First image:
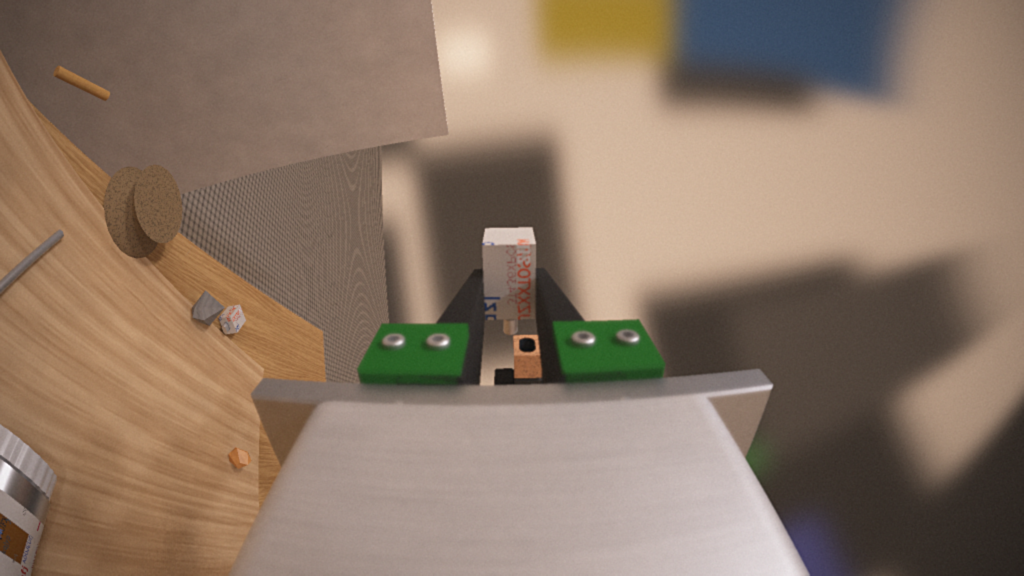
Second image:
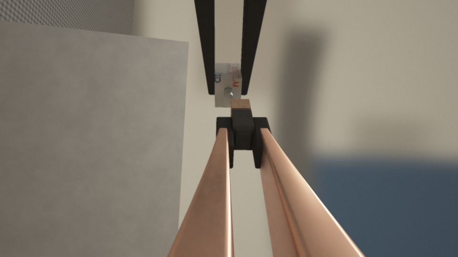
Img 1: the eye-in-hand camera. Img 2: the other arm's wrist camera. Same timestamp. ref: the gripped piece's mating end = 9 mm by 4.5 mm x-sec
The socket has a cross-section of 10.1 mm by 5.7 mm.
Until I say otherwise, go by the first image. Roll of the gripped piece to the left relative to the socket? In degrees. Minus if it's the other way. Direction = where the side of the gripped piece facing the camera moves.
0

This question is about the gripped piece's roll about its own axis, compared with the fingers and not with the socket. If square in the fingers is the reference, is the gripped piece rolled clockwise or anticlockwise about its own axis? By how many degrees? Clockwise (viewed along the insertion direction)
0°

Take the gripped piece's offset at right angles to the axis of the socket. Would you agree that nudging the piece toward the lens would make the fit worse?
Yes

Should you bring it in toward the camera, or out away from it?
Out away from it

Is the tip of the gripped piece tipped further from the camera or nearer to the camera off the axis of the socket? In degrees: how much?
0°

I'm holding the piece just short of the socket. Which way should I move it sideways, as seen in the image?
Right.

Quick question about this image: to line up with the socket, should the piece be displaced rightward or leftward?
It should be displaced rightward.
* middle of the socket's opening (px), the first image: (527, 344)
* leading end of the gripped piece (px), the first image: (510, 328)
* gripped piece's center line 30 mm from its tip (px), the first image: (509, 240)
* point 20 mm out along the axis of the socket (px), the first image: (527, 290)
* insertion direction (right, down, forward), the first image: [0.01, 0.92, 0.38]
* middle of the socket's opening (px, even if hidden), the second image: (239, 110)
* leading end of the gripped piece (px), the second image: (228, 100)
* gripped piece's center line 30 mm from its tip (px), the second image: (227, 77)
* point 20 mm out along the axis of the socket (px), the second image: (237, 93)
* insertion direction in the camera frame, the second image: [0.03, 0.57, -0.82]
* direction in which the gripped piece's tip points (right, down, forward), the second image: [0.03, 0.57, -0.82]
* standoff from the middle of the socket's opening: 7.5 mm
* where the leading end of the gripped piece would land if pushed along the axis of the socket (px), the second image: (228, 107)
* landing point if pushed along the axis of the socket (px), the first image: (510, 348)

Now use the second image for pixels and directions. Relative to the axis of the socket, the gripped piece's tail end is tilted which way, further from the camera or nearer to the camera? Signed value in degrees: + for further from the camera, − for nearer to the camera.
0

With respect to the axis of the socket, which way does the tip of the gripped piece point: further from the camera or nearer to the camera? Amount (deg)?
0°
